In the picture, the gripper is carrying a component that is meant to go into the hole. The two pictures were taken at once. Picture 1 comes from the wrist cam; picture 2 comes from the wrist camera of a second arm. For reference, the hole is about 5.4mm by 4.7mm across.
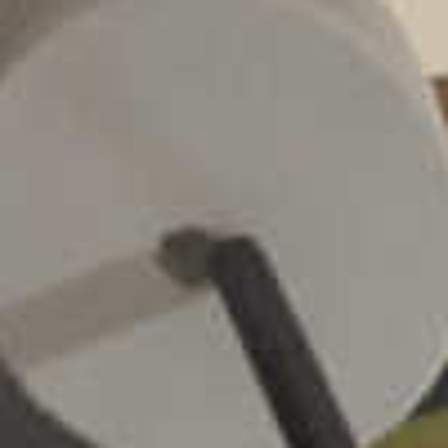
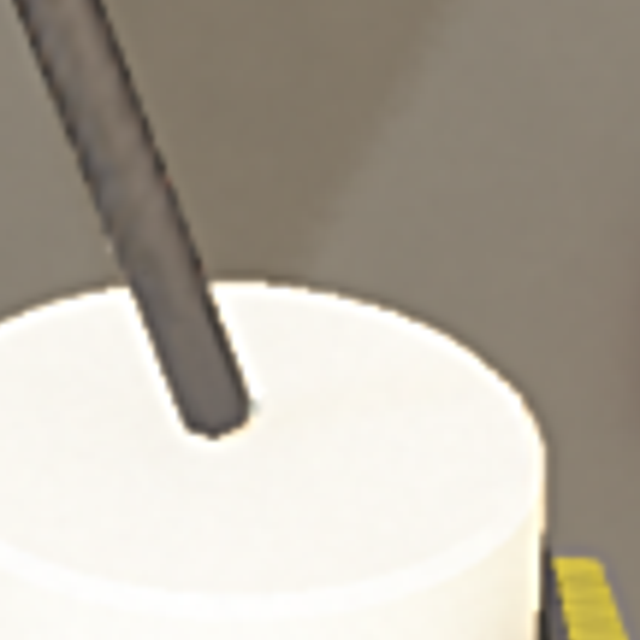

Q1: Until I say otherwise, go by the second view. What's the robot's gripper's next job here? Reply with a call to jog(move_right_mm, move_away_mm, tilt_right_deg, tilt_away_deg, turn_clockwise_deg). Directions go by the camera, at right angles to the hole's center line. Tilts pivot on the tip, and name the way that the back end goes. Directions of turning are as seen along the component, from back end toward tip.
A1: jog(0.2, 3.9, 18, 10, -8)
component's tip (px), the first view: x=235, y=257
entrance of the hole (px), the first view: x=188, y=261
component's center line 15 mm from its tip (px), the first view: x=291, y=379
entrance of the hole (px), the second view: x=222, y=400
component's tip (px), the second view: x=219, y=417
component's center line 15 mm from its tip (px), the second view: x=150, y=239
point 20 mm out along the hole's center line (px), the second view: x=223, y=130
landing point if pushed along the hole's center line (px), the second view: x=219, y=429
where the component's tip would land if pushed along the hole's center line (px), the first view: x=234, y=253
